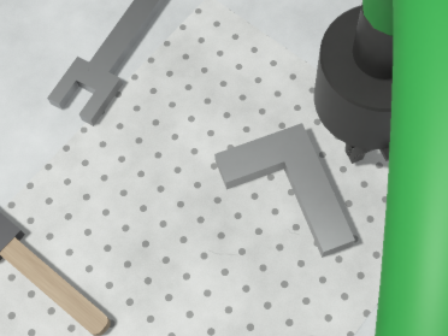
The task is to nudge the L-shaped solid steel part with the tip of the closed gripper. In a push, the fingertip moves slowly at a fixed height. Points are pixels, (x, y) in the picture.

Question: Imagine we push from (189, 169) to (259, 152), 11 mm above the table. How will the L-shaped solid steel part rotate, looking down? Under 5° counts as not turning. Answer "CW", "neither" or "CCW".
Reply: CW
